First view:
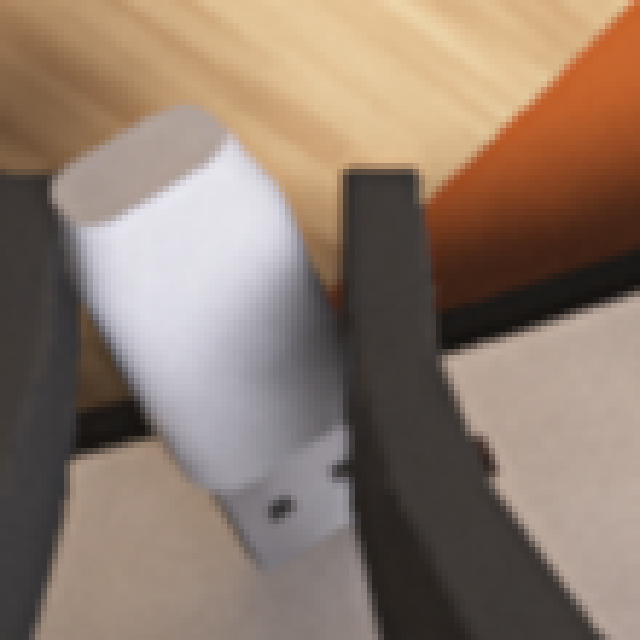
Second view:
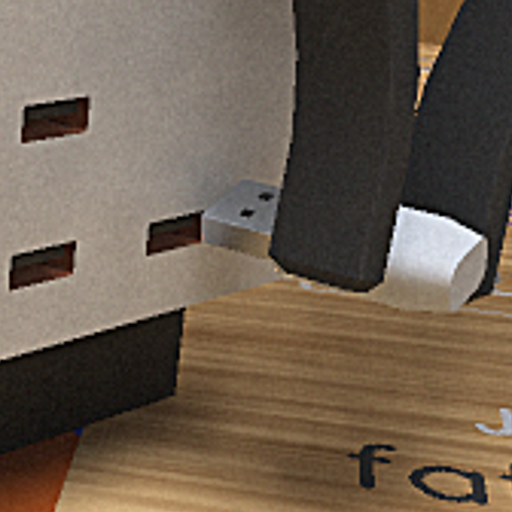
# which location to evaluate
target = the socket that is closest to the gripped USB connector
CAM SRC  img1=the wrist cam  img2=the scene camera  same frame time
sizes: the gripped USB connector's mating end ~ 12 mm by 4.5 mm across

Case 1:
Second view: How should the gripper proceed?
Tilt the gripped USB connector's back end 3° down in the image and 8° closer to the camera, pivoting on its tip. Roll it 16° clockwise, as seen from its back end. Move the gripped USB connector 5.3 mm down in the image and 6.3 mm closer to the camera. Then slide it straight in.
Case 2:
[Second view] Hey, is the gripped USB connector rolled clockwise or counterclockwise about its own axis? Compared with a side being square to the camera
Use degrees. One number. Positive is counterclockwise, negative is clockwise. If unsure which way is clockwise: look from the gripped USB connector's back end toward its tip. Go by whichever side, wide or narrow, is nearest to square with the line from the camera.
34
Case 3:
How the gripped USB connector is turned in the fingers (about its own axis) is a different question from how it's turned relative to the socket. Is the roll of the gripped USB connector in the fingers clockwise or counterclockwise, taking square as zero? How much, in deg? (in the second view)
29° counterclockwise
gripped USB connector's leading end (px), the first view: [320, 516]
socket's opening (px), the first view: [414, 477]
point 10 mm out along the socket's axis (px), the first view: [395, 390]
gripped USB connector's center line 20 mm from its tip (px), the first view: [231, 347]
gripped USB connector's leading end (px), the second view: [222, 209]
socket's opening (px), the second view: [175, 233]
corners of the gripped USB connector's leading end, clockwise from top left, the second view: [199, 214], [242, 177], [243, 204], [200, 242]
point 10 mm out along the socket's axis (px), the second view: [230, 252]
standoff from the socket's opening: 1.8 mm
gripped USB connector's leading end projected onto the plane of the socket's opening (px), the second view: [212, 206]
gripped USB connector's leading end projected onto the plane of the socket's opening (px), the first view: [324, 531]
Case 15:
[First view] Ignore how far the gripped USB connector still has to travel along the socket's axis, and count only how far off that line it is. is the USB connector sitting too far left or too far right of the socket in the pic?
too far left
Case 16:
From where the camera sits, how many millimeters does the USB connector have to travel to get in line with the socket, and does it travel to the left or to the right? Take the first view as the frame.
7.5 mm, to the right
